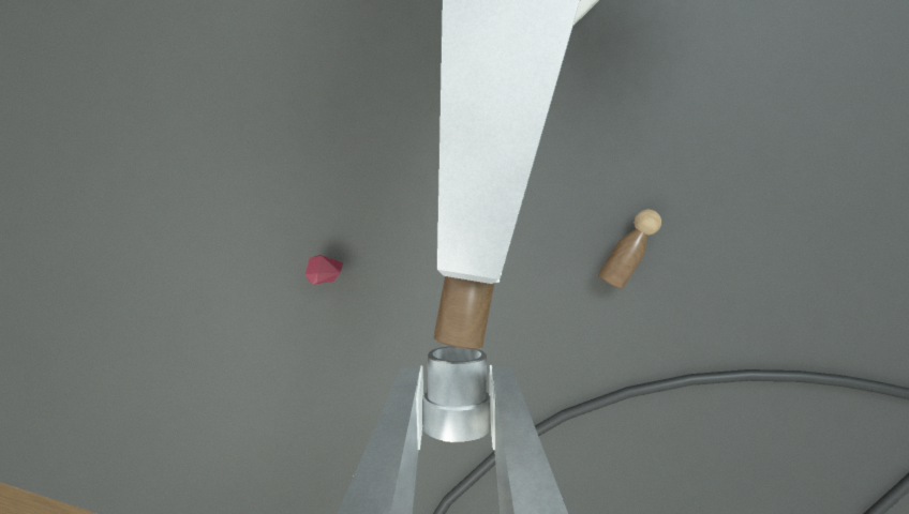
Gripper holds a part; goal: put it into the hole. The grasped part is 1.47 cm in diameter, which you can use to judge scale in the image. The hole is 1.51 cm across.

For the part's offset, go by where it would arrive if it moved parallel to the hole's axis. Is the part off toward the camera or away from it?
toward
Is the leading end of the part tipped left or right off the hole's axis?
left
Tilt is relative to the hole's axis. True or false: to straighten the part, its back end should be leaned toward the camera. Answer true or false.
true
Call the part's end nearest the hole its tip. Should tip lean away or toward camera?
away
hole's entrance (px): (457, 353)
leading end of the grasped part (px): (457, 344)
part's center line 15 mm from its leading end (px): (467, 293)
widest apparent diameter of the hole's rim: 49 px
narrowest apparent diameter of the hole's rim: 14 px
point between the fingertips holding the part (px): (472, 274)
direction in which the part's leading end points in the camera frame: [-0.18, 0.98, -0.02]
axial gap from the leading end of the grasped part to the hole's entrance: 0.006 m
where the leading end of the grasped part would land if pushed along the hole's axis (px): (457, 362)
